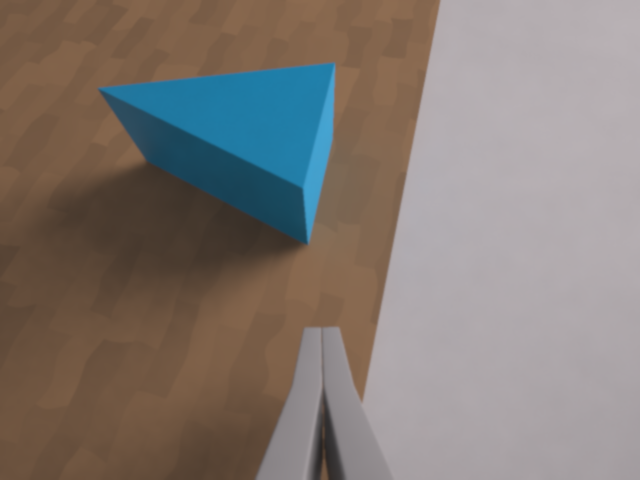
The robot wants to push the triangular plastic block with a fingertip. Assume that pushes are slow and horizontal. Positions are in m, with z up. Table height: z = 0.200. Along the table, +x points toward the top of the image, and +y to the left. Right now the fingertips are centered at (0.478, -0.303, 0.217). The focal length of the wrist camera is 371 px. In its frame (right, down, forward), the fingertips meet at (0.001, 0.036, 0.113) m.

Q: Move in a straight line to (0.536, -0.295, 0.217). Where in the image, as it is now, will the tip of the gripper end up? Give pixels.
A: (301, 198)

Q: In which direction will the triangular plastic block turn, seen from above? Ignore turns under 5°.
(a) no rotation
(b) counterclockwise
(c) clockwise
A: b
